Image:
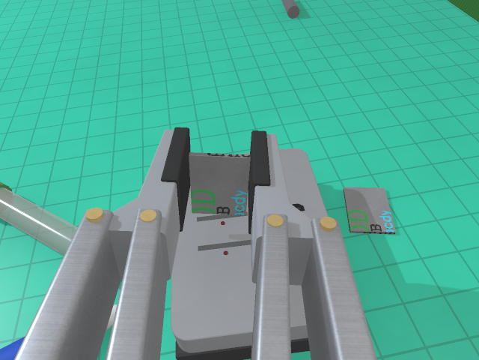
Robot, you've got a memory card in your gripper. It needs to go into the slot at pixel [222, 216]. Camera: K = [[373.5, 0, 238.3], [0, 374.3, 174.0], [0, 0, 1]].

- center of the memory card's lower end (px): (219, 212)
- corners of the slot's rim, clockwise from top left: (196, 217), (247, 211), (247, 215), (196, 221)
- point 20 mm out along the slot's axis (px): (218, 189)
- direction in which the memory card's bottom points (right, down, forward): [-0.04, 0.77, 0.63]
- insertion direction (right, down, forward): [0.05, 0.69, 0.73]
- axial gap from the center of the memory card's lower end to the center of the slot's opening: 11.7 mm
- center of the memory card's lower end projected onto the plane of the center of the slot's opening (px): (221, 228)
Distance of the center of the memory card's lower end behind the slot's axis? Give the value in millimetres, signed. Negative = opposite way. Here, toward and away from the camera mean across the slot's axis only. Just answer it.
-6.7
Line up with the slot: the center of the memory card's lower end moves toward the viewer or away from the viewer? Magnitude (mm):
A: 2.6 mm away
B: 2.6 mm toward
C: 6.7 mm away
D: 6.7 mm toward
C
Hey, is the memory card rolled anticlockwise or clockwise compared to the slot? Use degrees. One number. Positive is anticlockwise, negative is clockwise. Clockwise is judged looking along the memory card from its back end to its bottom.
-7
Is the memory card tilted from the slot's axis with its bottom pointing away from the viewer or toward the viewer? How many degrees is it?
toward, 6 deg
